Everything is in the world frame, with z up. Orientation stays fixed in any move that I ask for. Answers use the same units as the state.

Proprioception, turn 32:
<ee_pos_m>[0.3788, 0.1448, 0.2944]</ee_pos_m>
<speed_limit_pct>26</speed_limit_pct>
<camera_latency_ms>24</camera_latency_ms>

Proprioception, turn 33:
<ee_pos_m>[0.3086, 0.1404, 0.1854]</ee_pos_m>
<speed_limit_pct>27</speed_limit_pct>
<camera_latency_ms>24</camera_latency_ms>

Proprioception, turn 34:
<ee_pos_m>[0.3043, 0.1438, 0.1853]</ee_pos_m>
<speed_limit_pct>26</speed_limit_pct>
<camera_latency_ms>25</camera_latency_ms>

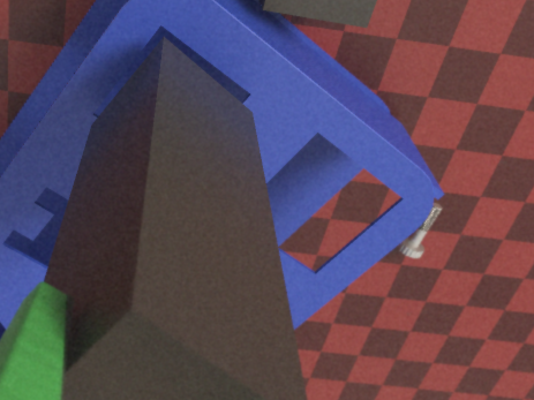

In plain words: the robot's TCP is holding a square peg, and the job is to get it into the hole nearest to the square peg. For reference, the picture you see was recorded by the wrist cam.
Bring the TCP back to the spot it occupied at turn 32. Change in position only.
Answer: [0.0745, 0.0010, 0.1091]
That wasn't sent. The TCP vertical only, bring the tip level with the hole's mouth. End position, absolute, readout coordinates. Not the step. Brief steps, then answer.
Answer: Now at [0.3043, 0.1438, 0.1853]
Move by [0.0000, 0.0000, -0.0097]
x: 0.3043 + 0.0000 = 0.3043
y: 0.1438 + 0.0000 = 0.1438
z: 0.1853 - 0.0097 = 0.1756
So: [0.3043, 0.1438, 0.1756]
